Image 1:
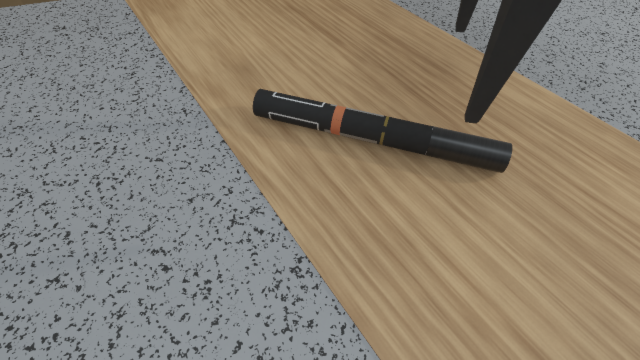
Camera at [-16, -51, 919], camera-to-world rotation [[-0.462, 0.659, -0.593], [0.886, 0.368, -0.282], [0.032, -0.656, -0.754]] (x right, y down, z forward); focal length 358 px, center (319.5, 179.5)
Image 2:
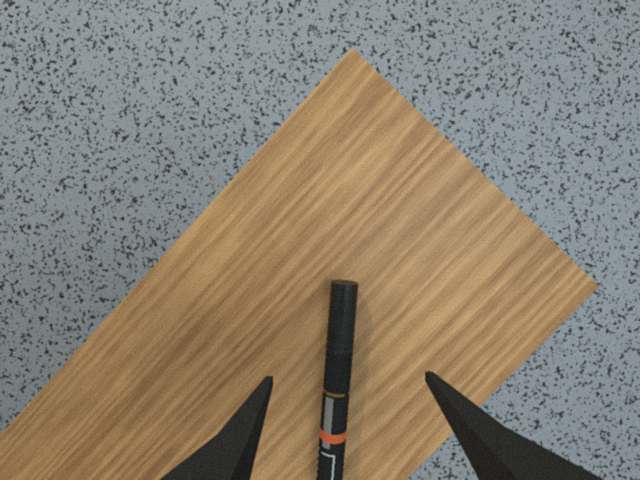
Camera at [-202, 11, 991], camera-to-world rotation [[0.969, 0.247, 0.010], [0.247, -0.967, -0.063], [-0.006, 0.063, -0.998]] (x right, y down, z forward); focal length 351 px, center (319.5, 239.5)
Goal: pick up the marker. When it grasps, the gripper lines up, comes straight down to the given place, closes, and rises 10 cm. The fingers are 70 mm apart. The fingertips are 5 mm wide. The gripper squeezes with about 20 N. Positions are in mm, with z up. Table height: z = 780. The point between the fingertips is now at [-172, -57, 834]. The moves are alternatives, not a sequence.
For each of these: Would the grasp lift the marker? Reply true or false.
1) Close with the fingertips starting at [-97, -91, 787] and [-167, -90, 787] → false
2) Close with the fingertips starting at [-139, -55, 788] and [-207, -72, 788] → true
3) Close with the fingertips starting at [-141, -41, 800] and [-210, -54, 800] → false
